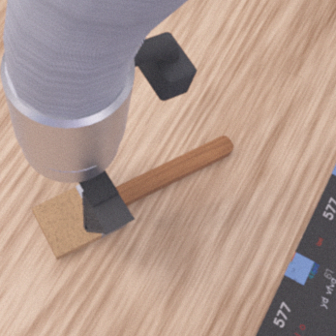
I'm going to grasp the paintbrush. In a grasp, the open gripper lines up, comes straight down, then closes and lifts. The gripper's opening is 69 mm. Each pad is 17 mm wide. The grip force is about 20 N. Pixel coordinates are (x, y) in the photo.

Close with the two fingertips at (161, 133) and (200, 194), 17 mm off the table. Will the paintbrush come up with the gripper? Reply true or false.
false
